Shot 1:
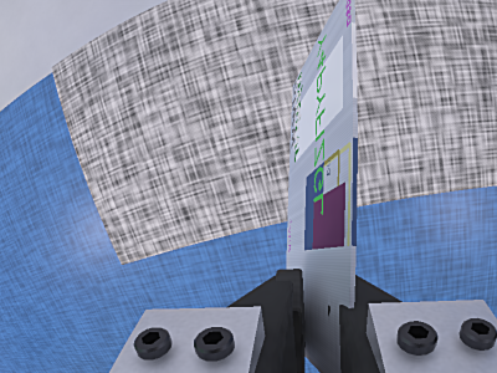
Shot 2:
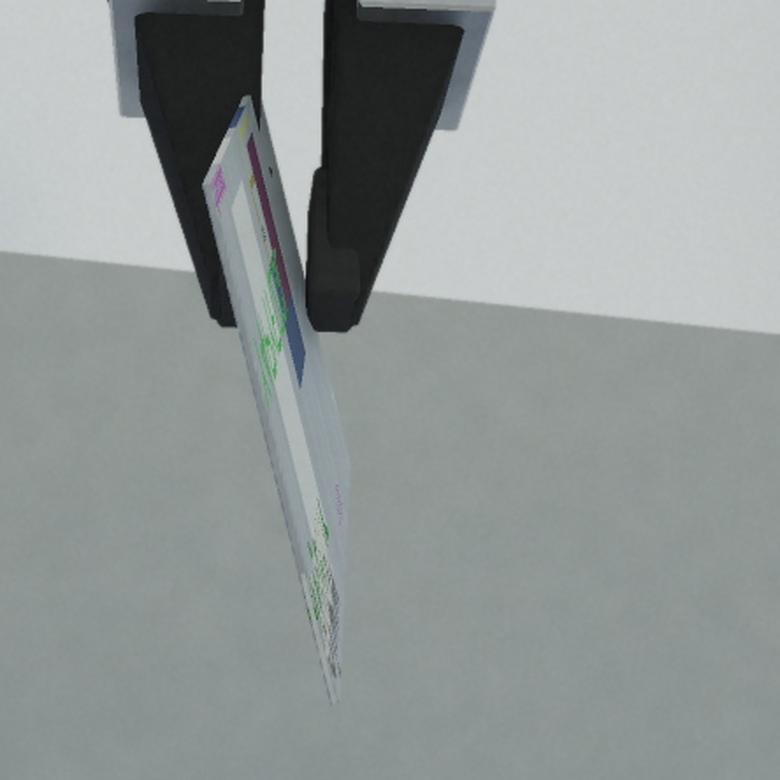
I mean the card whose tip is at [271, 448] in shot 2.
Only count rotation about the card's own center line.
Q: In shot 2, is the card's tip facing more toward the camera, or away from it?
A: toward
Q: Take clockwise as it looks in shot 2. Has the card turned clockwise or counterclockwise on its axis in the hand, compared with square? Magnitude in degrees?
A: 16 deg counterclockwise
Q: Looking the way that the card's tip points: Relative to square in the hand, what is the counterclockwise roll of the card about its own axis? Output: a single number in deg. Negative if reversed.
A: -16
